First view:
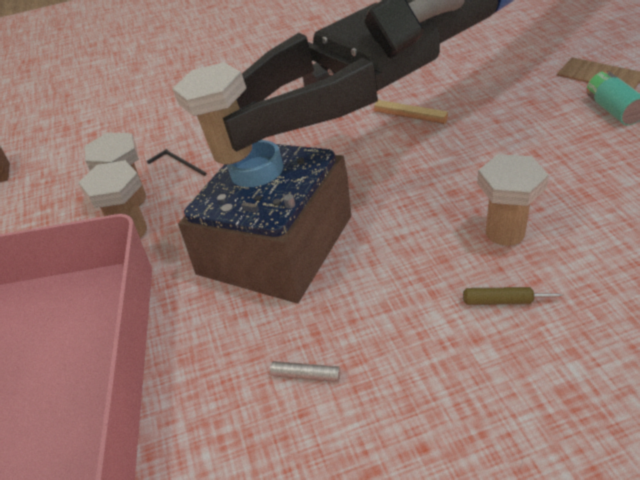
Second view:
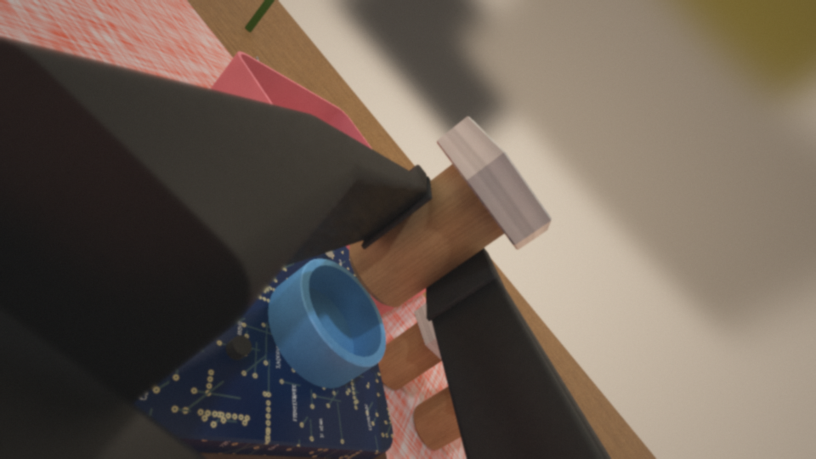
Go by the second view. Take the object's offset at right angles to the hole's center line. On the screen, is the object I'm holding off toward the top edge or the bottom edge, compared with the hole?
top
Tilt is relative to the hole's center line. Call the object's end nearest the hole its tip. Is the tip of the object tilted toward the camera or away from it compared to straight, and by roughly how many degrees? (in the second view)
Toward the camera, 2°
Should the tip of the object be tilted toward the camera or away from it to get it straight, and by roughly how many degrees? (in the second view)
Away from the camera, 2°
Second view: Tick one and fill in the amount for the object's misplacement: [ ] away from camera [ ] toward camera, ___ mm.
Away from camera, 12 mm
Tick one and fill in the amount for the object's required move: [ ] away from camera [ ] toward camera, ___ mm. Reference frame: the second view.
Toward camera, 12 mm
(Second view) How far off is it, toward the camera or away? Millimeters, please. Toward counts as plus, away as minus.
-12 mm
